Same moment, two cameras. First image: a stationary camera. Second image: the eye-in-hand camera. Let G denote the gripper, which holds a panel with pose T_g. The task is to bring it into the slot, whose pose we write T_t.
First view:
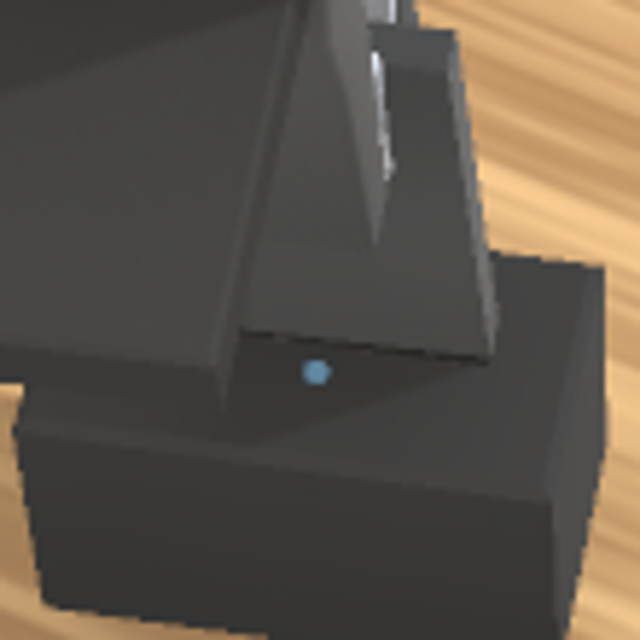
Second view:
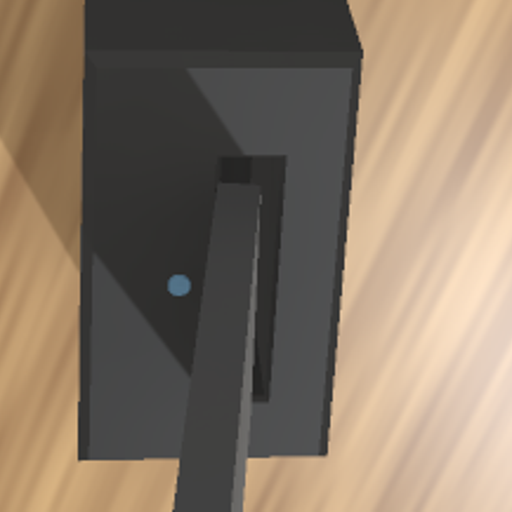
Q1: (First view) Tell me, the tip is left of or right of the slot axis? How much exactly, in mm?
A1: Right, 1 mm

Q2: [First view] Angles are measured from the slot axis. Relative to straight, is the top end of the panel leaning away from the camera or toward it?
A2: It leans 8 degrees toward the camera.

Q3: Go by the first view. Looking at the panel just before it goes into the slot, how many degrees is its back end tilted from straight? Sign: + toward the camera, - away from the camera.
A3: +8°

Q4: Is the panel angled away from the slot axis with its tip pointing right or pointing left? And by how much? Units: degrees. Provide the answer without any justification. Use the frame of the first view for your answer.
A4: Right, 3°

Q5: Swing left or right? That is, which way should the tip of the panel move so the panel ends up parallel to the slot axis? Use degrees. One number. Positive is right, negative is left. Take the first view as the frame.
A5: -3

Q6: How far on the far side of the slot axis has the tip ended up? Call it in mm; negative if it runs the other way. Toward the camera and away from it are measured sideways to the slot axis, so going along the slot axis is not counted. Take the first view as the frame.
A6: -1

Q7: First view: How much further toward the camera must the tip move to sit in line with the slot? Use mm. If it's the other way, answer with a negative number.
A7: -1
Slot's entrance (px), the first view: (331, 315)
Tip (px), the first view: (345, 321)
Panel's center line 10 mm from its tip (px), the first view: (334, 268)
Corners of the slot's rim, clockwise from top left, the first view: (180, 267), (494, 310), (482, 362), (166, 319)
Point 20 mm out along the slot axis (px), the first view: (318, 174)
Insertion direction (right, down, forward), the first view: [-0.07, 0.59, 0.81]
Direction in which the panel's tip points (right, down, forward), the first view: [-0.04, 0.46, 0.89]
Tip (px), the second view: (235, 299)
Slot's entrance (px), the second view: (244, 283)
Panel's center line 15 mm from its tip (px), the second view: (222, 417)
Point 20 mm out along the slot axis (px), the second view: (267, 447)
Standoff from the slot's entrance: 1 mm
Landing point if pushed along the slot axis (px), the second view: (234, 295)
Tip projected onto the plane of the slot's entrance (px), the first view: (345, 325)
